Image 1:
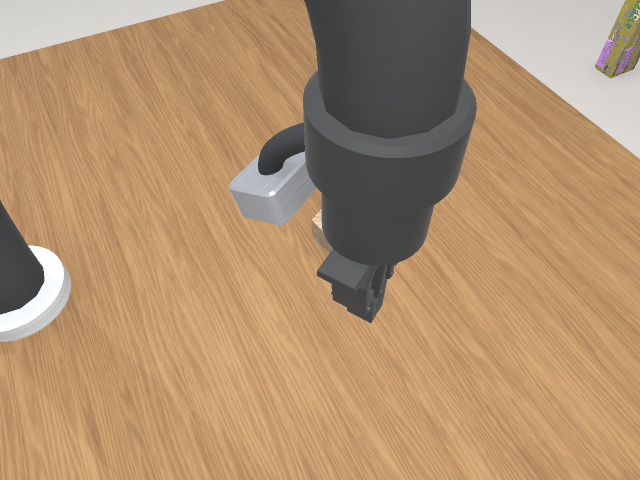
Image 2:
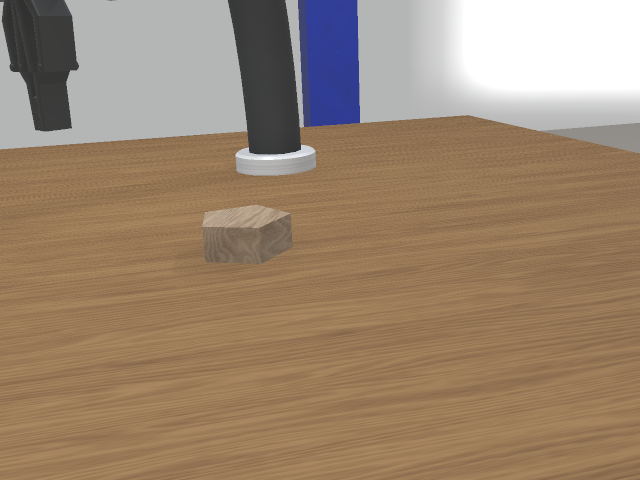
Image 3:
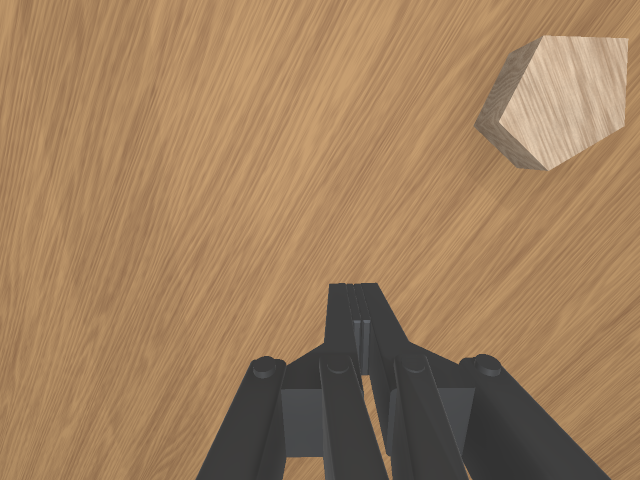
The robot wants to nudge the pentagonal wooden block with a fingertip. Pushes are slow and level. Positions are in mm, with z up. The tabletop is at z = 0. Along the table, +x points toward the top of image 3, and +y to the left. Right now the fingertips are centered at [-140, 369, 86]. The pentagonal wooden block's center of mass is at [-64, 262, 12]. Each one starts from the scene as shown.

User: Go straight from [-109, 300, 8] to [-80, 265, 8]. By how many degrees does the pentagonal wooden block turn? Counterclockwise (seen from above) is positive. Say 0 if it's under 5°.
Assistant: 21

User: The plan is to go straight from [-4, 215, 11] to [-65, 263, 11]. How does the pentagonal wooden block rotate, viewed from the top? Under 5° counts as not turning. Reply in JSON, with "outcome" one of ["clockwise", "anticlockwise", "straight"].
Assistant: {"outcome": "straight"}

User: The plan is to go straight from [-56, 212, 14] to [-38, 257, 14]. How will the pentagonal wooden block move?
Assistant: It slides, and turns counterclockwise by about 35° (seen from above).

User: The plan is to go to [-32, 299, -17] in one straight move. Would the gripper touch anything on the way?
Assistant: Yes

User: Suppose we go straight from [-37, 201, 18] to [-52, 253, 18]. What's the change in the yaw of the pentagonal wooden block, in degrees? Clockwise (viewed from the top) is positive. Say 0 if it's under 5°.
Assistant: -6

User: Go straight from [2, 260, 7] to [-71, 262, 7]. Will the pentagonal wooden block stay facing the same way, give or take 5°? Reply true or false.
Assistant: true

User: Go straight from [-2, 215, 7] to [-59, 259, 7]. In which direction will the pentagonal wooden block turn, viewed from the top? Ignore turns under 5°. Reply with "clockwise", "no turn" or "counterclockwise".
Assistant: no turn

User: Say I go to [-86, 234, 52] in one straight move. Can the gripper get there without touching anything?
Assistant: Yes

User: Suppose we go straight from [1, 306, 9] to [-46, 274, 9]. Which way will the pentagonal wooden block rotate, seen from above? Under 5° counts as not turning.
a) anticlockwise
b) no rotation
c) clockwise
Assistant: b
